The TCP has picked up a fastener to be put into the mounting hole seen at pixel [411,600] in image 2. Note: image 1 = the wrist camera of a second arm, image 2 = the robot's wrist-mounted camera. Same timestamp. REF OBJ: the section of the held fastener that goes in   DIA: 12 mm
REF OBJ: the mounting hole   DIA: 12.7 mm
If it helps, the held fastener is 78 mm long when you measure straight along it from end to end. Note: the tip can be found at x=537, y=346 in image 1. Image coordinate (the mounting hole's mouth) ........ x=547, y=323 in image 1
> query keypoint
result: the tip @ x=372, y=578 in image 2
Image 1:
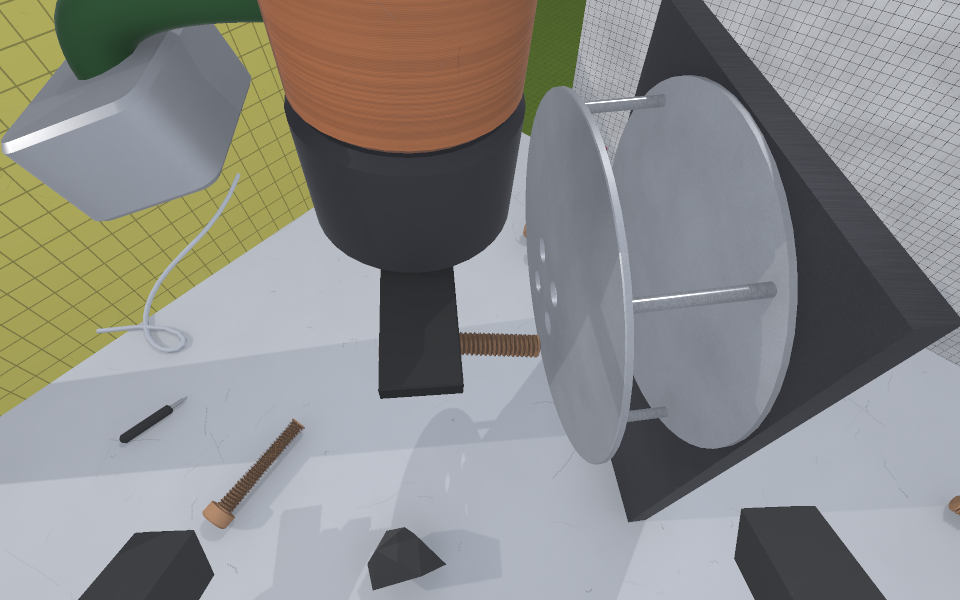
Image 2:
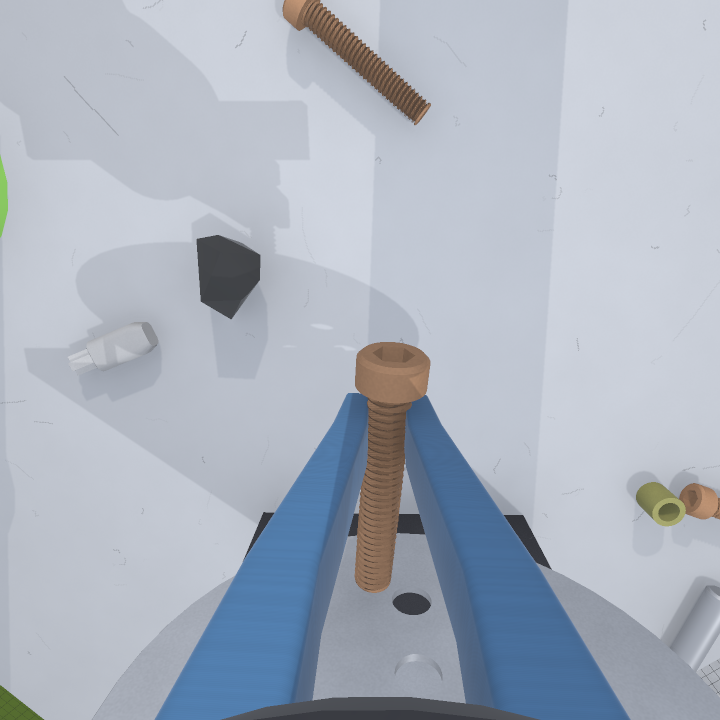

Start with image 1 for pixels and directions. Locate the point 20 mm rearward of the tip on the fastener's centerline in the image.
x=498, y=344
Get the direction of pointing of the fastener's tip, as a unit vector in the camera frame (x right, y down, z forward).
[0.99, 0.05, 0.16]
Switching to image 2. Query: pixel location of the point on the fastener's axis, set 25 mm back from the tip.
x=378, y=518
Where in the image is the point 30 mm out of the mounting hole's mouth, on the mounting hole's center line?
x=413, y=517
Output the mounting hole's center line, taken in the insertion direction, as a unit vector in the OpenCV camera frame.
[0.01, 0.97, 0.26]
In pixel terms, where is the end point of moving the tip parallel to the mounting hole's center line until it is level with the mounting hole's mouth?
x=372, y=599
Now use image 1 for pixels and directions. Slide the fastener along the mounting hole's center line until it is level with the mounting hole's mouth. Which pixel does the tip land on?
x=552, y=344
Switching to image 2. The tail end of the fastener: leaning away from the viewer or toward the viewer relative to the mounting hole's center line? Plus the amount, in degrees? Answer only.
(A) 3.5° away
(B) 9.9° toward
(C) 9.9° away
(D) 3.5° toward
B
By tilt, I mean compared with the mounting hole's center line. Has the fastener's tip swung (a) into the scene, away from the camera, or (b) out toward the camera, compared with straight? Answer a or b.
a
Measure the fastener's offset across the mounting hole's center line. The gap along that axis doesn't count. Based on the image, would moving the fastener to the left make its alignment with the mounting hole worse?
Yes
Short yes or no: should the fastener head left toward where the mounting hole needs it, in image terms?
No
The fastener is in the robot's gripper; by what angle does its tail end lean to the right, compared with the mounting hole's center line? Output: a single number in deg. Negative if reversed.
4.6
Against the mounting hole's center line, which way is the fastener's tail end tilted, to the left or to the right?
right
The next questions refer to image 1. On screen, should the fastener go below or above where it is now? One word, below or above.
above
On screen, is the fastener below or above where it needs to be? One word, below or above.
below
